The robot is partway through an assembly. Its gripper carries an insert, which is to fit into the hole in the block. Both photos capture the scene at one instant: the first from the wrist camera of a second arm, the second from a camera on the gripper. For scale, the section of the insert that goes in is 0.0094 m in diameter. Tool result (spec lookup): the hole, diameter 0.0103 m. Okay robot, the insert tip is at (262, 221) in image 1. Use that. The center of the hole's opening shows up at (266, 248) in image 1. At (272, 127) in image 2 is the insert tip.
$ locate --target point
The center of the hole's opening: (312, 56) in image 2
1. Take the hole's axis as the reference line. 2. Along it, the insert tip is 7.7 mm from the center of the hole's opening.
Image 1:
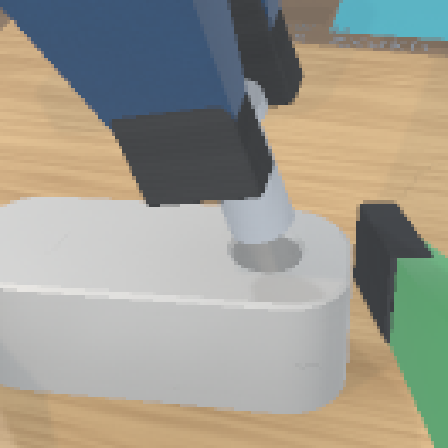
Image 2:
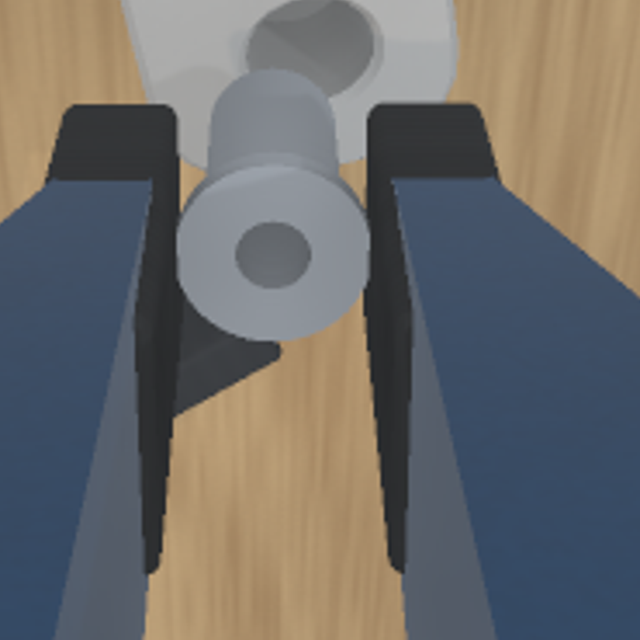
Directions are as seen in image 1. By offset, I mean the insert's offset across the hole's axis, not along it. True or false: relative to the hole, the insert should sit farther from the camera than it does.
True
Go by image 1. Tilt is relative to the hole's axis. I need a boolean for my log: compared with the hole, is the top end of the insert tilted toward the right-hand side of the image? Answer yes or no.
no
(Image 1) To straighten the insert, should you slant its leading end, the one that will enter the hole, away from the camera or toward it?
toward
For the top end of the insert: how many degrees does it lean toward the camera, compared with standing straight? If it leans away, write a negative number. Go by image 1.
+5°
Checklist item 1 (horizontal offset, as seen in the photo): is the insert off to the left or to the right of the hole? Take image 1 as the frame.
Left
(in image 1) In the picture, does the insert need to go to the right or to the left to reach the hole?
It needs to go to the right.
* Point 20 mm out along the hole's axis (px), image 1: (267, 131)
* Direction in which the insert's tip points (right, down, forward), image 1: [0.37, 0.81, 0.46]
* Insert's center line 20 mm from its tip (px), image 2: (273, 252)
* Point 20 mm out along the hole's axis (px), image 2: (362, 228)
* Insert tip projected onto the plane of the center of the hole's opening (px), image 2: (257, 65)
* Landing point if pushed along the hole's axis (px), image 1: (262, 266)
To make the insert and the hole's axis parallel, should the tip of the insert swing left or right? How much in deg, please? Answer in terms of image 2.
Left, 5°
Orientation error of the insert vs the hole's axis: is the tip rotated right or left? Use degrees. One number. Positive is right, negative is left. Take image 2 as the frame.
5
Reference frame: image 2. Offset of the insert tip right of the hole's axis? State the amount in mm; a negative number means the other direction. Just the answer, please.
-4.3
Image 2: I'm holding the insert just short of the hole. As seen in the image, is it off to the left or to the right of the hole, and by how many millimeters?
To the left, 4.3 mm
